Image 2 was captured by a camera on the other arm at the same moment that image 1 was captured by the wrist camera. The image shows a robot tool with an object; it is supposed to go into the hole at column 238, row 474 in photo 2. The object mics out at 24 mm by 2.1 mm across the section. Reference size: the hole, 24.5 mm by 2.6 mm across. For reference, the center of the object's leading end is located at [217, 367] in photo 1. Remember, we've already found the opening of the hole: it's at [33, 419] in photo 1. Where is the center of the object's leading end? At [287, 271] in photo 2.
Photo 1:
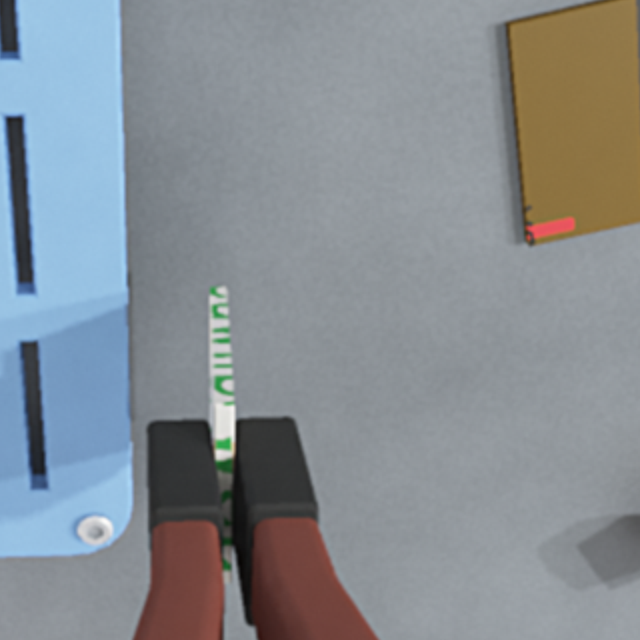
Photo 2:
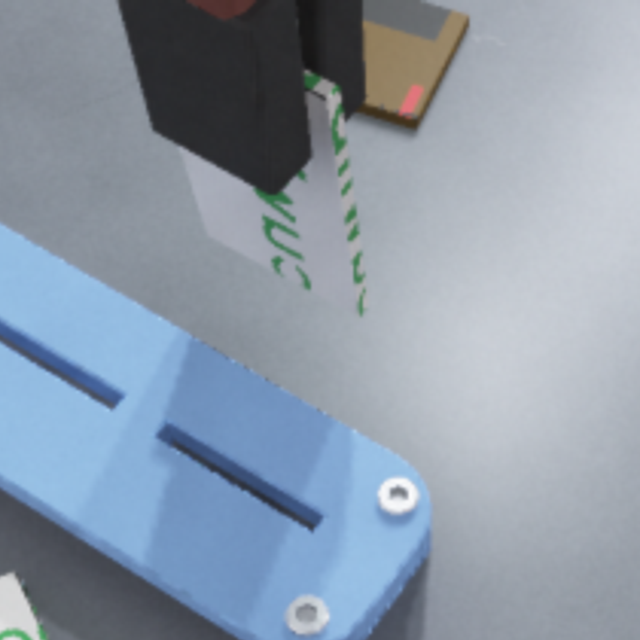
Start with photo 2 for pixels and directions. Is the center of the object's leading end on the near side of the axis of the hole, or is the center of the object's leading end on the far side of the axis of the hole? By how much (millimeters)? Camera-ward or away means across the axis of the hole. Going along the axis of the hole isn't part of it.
Far side, 24.9 mm
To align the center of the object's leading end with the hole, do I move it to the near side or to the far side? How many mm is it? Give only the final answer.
Near side, 24.9 mm
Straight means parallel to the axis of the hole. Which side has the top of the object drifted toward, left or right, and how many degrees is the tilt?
Left, 2.3°
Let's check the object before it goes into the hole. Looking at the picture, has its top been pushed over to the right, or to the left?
Left
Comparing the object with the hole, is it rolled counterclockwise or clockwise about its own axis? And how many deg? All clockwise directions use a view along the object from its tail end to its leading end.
Counterclockwise, 0.5 deg
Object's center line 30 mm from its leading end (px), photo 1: [223, 488]
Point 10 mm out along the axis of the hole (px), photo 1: [28, 456]
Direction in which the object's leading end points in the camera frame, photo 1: [0.01, -0.48, 0.88]
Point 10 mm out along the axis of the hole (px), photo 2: [222, 427]
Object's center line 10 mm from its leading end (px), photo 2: [273, 211]
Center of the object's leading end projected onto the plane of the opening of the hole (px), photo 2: [292, 297]
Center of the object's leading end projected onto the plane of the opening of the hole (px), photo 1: [215, 351]
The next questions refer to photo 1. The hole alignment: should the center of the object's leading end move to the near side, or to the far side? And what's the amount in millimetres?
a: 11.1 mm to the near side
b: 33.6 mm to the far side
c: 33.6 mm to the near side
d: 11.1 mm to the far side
d
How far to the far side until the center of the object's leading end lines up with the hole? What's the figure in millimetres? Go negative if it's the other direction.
+11.1
